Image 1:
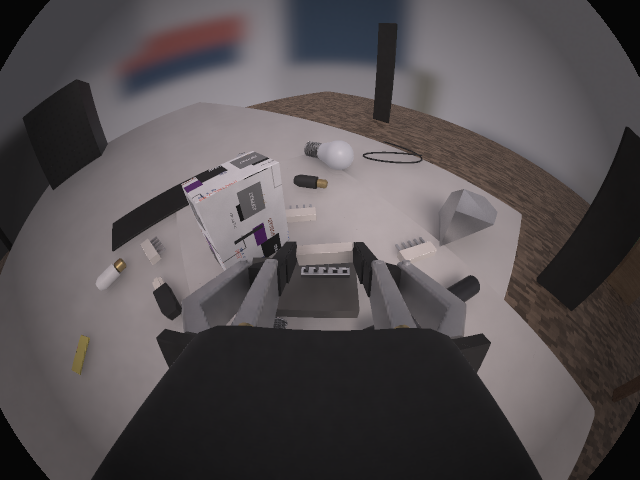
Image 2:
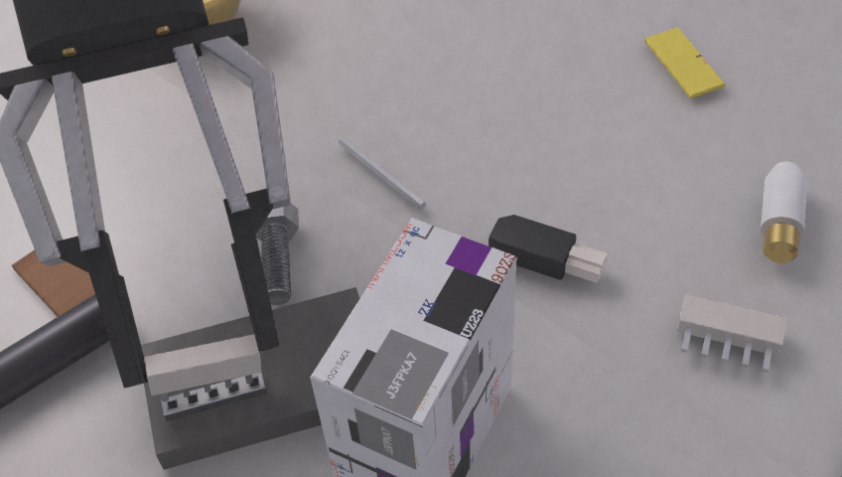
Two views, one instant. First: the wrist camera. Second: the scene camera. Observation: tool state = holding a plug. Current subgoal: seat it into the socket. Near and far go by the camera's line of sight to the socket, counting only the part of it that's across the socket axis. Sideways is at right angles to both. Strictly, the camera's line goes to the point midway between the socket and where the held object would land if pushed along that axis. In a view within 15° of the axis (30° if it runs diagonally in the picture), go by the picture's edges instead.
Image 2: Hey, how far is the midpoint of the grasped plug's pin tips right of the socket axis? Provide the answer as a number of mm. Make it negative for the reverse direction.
-1.5

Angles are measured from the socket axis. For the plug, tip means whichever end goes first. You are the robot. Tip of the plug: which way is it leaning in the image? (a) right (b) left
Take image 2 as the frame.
b

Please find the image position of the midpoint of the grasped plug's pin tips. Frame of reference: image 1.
(327, 268)

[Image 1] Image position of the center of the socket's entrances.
(325, 270)

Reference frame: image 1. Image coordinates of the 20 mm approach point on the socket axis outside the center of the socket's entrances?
(325, 254)

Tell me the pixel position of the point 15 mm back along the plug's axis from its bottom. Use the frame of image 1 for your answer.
(325, 256)

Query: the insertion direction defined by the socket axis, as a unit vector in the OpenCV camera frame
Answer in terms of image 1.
[0.01, 0.70, 0.72]

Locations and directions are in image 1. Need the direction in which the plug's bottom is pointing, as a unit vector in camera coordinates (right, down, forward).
[0.13, 0.69, 0.71]

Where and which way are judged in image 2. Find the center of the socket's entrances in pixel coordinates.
(213, 392)

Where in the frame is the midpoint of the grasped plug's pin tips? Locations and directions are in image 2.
(207, 389)

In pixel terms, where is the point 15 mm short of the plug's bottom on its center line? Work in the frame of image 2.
(204, 368)

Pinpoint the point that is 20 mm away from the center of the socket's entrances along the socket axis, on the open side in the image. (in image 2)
(202, 366)

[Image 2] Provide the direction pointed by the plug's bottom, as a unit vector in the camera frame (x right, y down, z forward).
[-0.06, 0.63, 0.77]

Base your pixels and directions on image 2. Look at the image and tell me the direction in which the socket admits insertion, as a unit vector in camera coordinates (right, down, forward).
[0.04, 0.60, 0.80]

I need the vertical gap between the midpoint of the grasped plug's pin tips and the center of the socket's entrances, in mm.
3.2

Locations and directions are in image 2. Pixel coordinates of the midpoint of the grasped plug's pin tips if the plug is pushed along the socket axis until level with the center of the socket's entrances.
(209, 393)

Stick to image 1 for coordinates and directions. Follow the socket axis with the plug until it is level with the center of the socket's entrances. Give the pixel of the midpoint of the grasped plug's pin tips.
(327, 270)
